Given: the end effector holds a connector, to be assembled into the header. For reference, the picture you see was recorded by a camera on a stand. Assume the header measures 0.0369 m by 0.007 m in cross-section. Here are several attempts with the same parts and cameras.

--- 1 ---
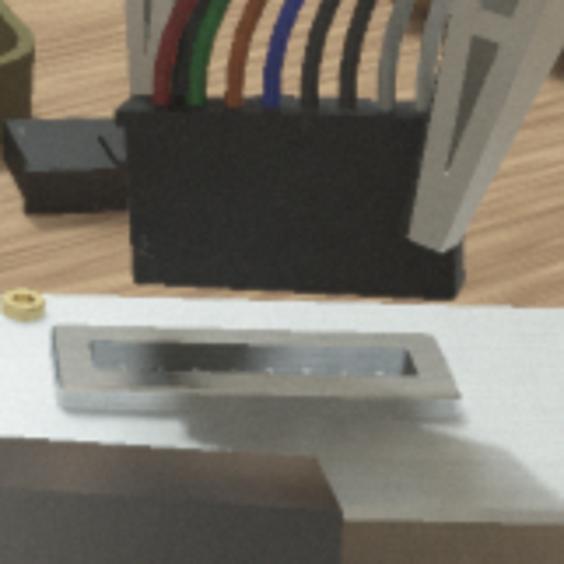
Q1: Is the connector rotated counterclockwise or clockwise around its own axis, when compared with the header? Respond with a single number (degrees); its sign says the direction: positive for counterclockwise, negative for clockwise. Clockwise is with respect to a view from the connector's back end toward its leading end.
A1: -23
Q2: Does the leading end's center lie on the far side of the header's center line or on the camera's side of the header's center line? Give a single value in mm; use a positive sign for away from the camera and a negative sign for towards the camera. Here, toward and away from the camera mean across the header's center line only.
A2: 1.3
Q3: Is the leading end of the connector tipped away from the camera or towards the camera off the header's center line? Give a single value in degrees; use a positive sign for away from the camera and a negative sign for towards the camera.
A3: -7

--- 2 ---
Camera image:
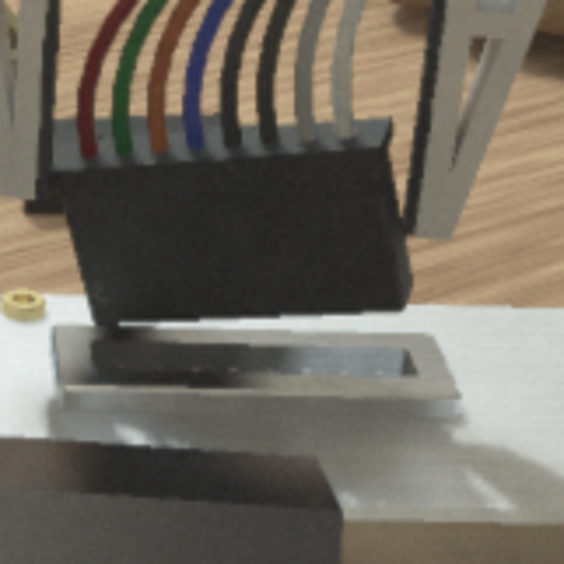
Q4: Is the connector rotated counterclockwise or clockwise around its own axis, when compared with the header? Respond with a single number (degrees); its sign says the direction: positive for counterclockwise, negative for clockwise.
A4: -21
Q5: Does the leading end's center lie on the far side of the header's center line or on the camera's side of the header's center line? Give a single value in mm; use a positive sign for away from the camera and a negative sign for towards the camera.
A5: 2.9
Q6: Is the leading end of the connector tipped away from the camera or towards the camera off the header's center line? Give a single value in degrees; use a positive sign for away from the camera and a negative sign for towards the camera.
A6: 4

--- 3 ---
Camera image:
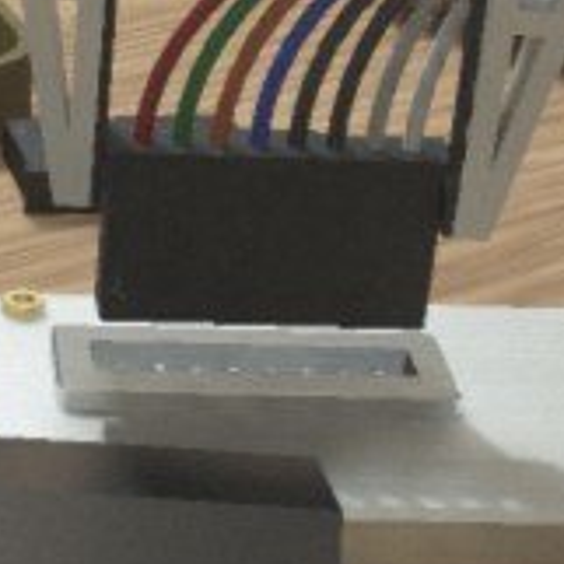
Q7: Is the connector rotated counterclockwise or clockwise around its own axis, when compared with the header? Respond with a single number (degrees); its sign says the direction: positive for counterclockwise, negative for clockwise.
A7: 0
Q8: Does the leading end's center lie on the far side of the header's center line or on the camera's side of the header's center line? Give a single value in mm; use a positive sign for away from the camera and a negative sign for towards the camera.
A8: 0.0
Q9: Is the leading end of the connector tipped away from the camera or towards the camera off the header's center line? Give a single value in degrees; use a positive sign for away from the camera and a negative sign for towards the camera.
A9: 0

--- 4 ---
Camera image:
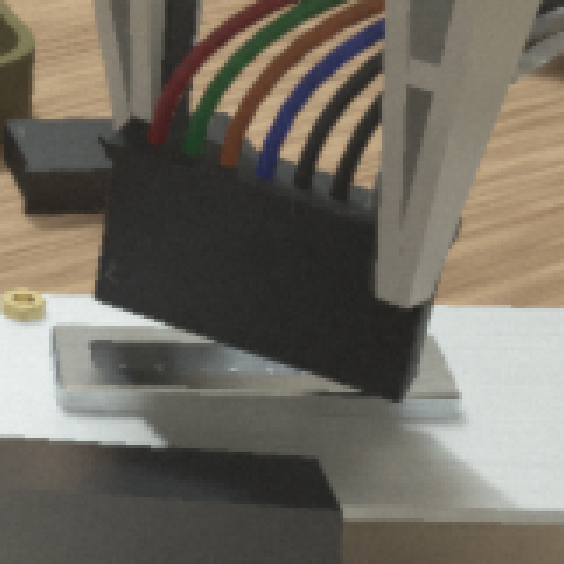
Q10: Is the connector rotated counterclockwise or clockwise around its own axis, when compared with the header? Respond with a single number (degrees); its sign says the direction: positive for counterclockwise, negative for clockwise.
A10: -27
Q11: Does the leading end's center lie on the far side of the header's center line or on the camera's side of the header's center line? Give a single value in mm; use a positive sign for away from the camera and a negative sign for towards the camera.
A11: -2.1
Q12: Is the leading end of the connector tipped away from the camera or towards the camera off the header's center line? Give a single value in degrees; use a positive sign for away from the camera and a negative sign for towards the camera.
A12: 6

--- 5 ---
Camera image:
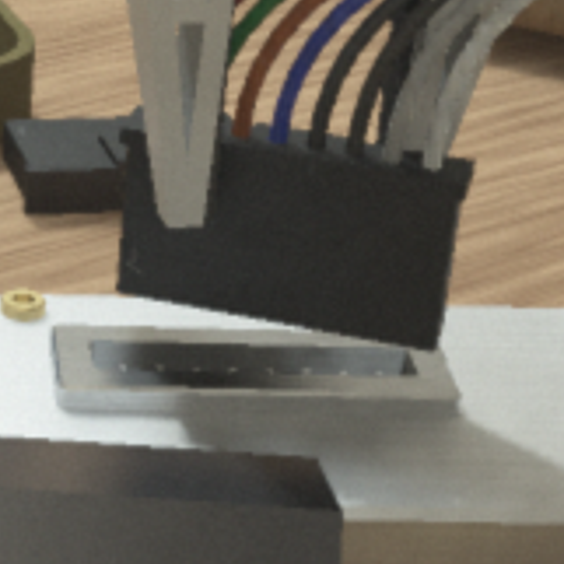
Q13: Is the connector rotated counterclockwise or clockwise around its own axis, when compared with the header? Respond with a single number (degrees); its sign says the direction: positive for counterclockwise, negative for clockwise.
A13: -20
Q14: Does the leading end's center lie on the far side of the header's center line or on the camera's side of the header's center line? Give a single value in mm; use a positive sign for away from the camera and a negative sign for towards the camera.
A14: 2.7
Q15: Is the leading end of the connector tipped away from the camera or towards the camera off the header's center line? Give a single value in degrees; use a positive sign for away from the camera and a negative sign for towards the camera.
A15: 0

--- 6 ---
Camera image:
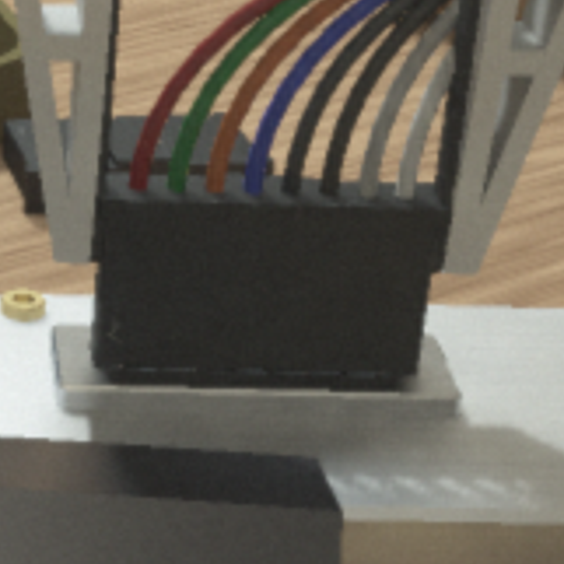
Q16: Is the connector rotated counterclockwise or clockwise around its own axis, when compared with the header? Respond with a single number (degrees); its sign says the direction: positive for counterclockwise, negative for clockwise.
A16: 0
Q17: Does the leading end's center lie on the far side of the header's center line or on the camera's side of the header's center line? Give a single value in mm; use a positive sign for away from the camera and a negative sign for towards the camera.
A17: 0.0
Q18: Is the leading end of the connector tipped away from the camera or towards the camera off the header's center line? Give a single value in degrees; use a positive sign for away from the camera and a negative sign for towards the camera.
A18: 0

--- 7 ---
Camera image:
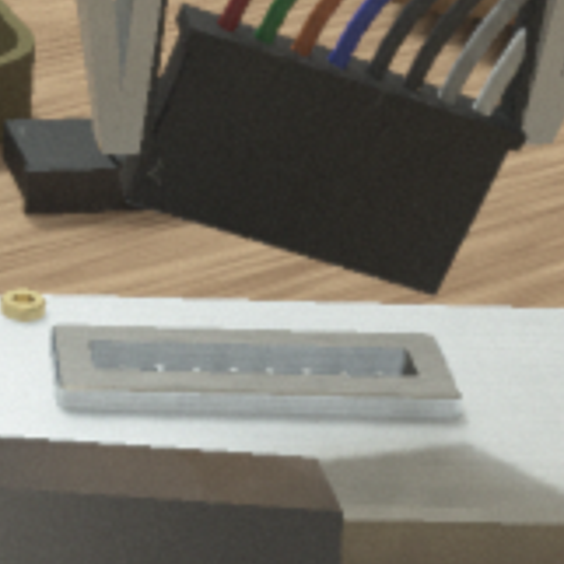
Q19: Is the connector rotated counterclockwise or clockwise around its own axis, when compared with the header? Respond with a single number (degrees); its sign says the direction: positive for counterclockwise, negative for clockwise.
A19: 2
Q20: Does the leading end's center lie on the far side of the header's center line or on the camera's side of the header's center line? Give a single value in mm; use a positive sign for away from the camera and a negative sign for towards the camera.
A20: -5.2

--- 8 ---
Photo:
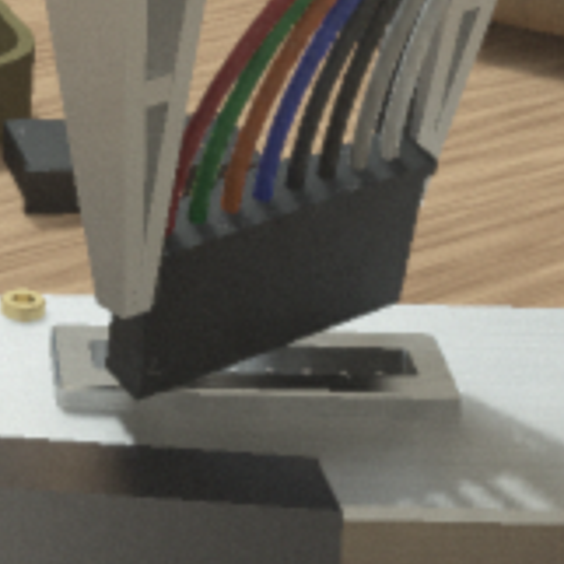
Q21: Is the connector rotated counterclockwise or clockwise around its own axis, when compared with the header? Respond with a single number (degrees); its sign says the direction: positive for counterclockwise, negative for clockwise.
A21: 29
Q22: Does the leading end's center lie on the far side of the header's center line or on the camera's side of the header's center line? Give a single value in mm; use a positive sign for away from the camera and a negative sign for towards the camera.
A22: 0.1
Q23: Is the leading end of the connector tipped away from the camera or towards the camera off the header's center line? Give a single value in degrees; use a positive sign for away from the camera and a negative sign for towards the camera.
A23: 14
